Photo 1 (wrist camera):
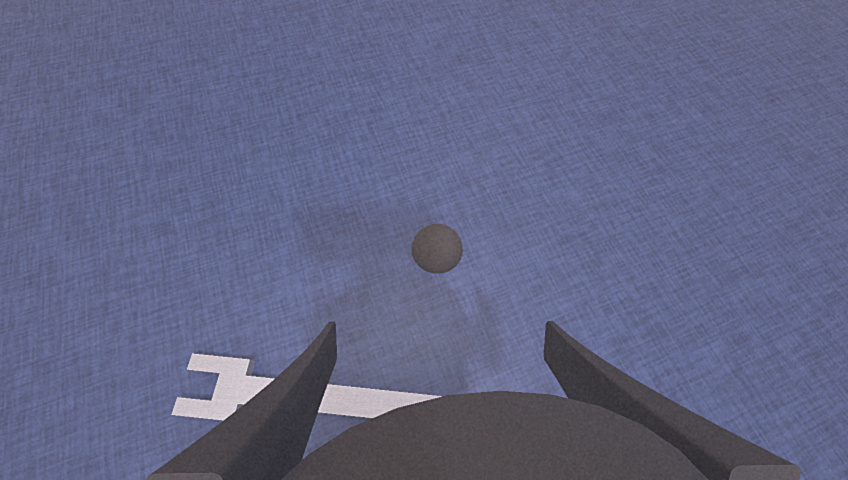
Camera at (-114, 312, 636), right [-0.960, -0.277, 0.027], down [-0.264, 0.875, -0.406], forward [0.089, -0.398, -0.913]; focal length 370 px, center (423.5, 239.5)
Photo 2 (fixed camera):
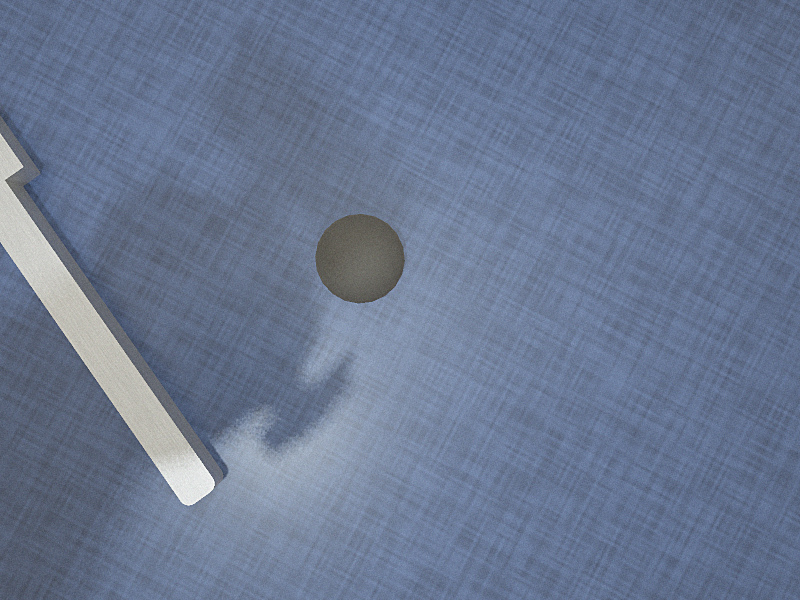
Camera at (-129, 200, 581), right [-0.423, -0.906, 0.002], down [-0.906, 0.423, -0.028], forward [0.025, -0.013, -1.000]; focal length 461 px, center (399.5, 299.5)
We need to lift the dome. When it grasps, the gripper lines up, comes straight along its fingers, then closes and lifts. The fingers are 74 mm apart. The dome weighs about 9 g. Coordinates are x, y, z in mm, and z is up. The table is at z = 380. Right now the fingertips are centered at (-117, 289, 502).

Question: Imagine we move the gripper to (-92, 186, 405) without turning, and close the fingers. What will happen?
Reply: The fingers miss it, and close on air.
